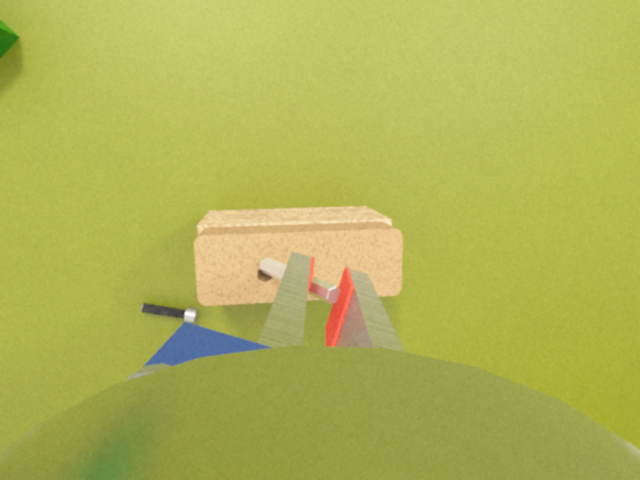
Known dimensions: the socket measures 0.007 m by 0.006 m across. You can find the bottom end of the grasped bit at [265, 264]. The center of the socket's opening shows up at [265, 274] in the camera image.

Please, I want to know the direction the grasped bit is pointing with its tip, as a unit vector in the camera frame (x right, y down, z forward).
[-0.56, -0.17, 0.81]
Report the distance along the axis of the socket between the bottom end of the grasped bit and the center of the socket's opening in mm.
Can't tell exactly from nearly end-on: roughly 0 to 20 mm. A look from the side would settle it.
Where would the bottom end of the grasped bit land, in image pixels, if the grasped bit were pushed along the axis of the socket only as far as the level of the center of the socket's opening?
[265, 263]
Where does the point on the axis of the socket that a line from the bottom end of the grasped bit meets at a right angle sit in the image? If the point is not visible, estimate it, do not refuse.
[265, 276]
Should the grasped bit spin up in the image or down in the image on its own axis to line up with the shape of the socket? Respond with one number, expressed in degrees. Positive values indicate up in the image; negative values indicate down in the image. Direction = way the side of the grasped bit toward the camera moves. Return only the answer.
-18
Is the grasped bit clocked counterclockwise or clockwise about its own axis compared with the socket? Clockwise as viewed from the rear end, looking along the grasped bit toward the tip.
Clockwise
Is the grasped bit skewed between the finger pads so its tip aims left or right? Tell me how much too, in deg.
Left, 34°
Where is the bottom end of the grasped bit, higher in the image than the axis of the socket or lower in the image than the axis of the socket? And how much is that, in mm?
Higher, 4.7 mm
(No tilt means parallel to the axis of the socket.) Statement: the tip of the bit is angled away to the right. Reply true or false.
false
